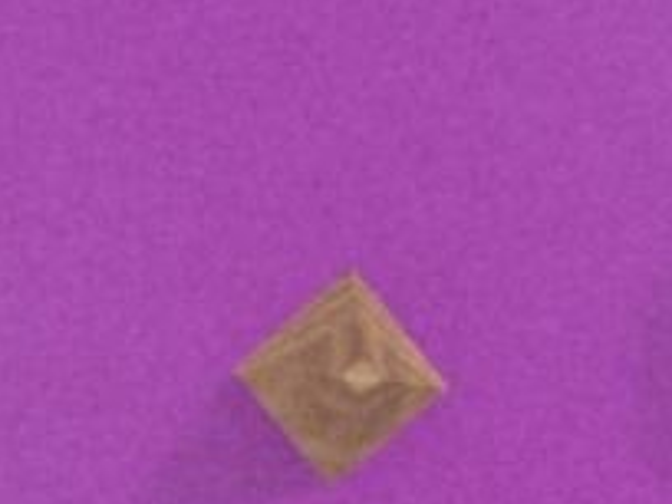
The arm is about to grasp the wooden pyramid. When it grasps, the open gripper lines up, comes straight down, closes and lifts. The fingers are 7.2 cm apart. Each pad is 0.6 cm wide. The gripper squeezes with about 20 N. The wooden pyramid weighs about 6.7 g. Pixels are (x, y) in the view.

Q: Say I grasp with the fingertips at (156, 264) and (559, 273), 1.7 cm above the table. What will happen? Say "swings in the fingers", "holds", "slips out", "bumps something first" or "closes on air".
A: closes on air
